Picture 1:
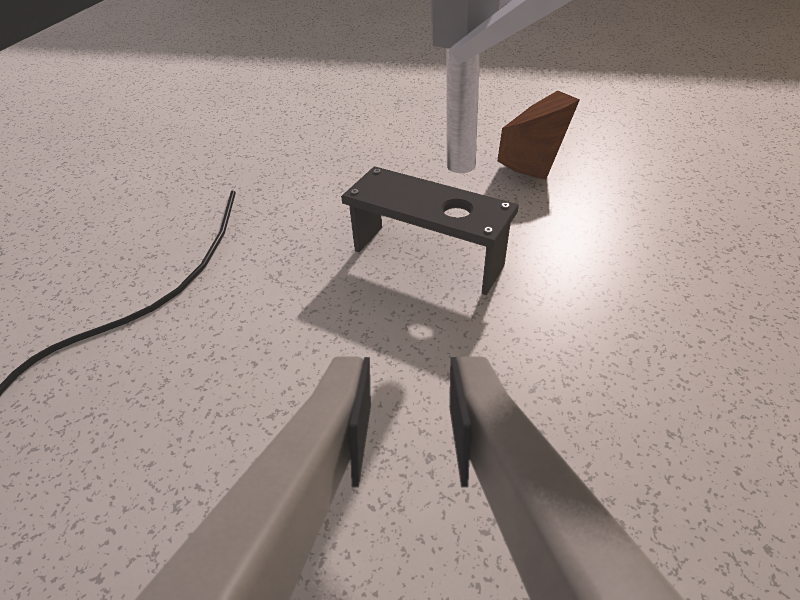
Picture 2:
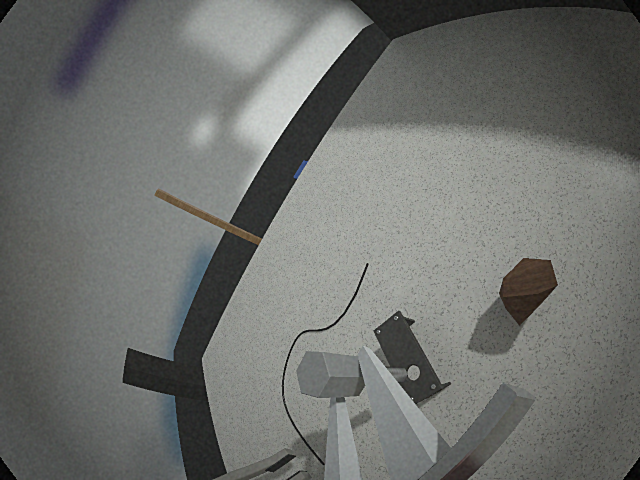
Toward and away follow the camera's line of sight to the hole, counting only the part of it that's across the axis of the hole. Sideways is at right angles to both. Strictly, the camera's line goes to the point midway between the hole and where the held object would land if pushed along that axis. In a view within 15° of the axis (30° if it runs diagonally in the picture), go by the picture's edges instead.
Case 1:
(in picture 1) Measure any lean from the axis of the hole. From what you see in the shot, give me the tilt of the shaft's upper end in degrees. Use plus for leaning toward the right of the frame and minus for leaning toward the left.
-2°

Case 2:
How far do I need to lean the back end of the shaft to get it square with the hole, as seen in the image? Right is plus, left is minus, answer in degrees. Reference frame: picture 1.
2°

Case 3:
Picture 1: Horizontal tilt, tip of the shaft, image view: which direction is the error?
Right

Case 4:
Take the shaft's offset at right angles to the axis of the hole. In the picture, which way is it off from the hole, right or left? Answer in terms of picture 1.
right
